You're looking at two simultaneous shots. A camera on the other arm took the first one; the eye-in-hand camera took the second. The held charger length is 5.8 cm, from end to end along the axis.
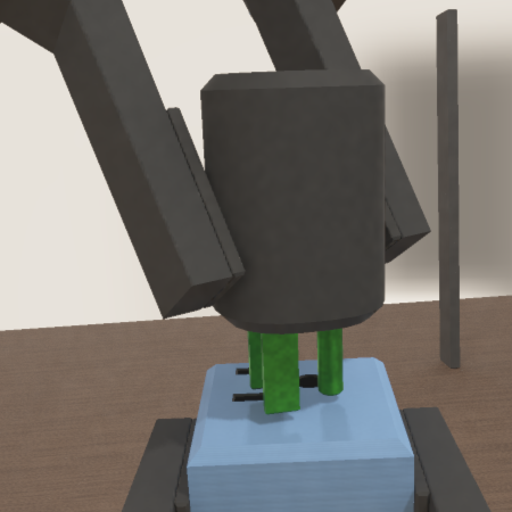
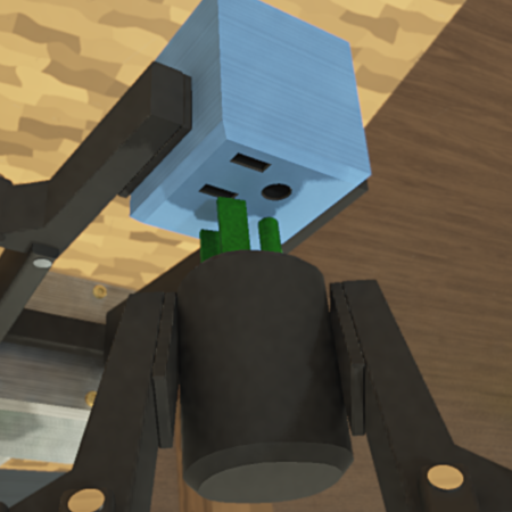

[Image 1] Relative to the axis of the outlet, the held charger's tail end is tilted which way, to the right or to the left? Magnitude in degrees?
right, 1°
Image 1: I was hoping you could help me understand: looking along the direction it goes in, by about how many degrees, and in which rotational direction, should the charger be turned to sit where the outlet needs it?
13° clockwise
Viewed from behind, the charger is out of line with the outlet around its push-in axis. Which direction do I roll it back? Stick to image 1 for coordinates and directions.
Clockwise
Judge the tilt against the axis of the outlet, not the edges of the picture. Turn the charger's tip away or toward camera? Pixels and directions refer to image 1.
away
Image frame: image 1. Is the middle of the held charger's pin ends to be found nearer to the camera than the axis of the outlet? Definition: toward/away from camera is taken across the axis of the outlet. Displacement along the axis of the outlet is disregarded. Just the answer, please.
yes
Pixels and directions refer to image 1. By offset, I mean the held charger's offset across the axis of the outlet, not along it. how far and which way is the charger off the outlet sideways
3.8 mm right
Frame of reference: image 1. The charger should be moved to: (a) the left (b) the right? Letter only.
a
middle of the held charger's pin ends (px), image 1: (300, 395)
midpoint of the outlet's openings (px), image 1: (280, 382)
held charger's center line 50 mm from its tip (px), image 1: (292, 123)
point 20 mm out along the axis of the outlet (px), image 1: (276, 287)
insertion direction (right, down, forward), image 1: [0.04, 0.95, 0.31]
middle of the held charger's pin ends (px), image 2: (243, 218)
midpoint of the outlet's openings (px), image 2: (254, 184)
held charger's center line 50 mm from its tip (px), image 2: (265, 437)
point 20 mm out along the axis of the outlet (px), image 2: (259, 267)
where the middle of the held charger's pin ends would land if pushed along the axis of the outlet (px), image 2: (243, 212)
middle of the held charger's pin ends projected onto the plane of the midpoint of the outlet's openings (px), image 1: (301, 404)
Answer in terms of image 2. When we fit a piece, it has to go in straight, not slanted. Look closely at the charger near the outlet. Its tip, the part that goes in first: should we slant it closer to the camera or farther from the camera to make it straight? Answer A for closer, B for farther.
A
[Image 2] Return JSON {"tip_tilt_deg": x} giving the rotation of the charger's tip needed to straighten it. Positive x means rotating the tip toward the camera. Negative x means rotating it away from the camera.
{"tip_tilt_deg": 2}
